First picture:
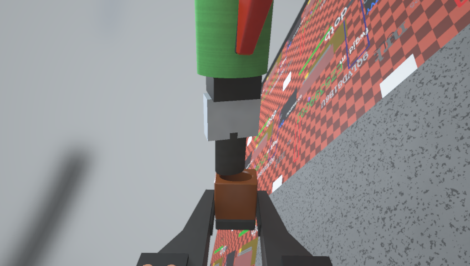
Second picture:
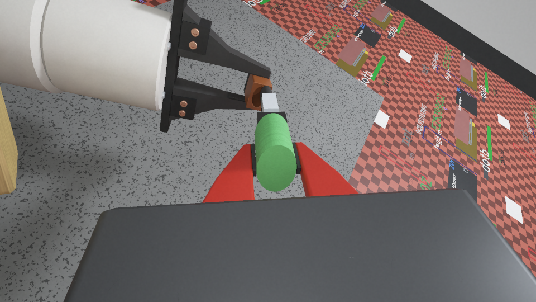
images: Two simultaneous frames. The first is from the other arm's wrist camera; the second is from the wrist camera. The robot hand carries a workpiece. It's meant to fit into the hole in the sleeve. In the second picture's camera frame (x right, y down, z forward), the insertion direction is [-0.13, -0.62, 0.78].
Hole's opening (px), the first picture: [236, 175]
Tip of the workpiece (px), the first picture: [230, 170]
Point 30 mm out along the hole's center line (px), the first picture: [236, 118]
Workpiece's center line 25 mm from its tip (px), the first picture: [231, 125]
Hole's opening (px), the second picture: [259, 97]
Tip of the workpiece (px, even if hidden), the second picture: [266, 95]
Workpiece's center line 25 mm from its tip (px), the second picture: [268, 113]
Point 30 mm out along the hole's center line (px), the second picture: [264, 119]
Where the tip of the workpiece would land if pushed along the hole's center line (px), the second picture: [266, 95]
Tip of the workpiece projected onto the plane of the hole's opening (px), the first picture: [230, 171]
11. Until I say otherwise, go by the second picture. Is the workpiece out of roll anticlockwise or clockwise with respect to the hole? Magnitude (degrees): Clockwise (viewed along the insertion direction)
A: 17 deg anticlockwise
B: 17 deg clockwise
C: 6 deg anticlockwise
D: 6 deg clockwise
A
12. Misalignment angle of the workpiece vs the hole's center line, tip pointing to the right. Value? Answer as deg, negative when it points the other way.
+3
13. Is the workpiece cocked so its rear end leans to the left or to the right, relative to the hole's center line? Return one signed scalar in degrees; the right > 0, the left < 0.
-3
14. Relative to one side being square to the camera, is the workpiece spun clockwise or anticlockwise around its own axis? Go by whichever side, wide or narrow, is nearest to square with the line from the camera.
Clockwise
